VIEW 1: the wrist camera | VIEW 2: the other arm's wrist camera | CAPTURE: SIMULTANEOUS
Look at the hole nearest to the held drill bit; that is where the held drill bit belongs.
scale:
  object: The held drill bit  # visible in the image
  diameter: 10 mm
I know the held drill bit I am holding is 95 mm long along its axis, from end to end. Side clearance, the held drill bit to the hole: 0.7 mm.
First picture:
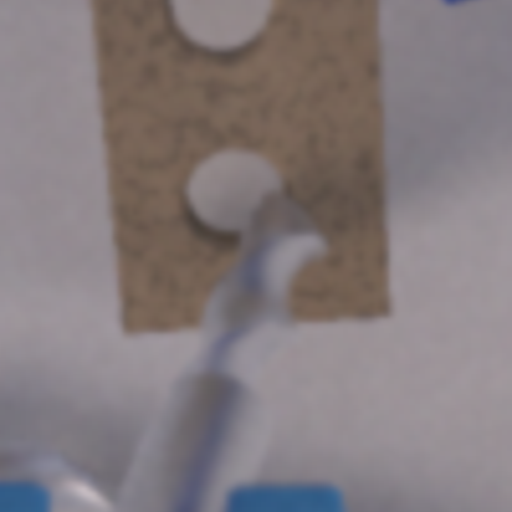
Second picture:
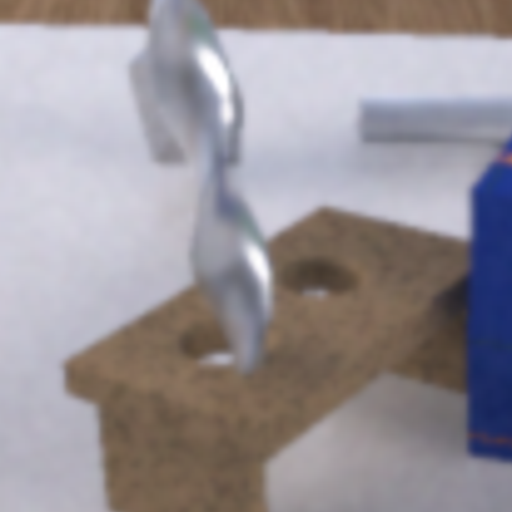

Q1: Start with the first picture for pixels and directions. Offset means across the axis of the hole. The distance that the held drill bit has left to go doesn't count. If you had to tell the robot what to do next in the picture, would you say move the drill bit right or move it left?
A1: I'd say move it left.

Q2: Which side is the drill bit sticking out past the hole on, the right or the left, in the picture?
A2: right

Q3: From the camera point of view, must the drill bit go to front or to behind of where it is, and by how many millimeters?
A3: To front, 3.3 mm

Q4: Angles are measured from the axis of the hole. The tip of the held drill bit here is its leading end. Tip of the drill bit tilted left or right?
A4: Right
